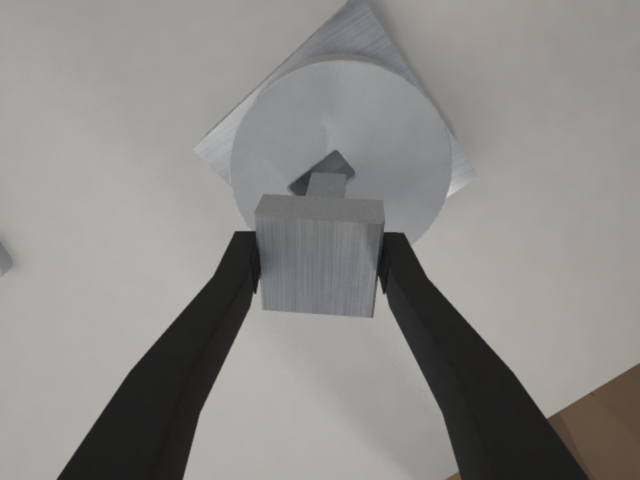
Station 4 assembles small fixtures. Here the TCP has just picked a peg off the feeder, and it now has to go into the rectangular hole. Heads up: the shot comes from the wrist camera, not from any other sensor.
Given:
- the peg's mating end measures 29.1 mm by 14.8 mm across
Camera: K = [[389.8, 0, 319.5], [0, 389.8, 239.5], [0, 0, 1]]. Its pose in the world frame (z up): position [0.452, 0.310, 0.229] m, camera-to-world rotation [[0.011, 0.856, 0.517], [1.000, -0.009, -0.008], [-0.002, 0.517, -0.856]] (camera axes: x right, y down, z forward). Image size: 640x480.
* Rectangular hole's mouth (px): [321, 181]
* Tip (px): [327, 204]
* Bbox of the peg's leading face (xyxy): [311, 172, 346, 233]
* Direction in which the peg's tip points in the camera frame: [0.09, -0.53, 0.84]
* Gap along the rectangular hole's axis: 19 mm
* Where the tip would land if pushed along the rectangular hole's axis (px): [327, 187]
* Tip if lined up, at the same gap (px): [321, 197]
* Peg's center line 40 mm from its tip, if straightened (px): [329, 253]
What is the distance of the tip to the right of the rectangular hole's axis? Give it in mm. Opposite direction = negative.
3
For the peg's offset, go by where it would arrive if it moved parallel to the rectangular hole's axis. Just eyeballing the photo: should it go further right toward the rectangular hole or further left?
It should go further left.
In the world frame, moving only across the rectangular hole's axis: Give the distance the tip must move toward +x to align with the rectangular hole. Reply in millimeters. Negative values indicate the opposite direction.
-3
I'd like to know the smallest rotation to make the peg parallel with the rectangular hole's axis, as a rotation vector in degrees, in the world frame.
[-5, -1, 0]
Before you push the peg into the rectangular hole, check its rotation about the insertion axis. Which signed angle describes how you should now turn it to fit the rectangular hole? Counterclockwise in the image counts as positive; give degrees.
-49.5°
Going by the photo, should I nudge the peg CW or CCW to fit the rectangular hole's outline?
Nudge it 49.5° CW.
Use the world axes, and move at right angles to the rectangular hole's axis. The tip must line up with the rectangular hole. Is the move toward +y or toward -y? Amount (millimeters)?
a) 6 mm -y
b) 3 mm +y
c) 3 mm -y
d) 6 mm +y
c
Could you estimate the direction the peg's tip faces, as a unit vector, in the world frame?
[-0.02, 0.08, -1.00]
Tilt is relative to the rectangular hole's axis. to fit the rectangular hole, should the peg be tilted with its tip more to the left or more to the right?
left
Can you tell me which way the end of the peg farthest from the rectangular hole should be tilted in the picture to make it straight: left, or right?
Right
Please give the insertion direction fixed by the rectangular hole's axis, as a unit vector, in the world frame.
[0.00, 0.00, -1.00]
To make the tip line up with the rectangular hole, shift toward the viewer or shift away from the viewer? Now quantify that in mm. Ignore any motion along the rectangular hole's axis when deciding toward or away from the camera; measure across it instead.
Toward, 3 mm
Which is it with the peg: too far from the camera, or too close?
Too far from the camera, 3 mm.
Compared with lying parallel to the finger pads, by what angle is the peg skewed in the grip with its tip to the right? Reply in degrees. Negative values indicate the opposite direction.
5.5
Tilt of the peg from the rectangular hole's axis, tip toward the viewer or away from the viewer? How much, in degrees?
Toward, 0.9°
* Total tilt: 4.8°
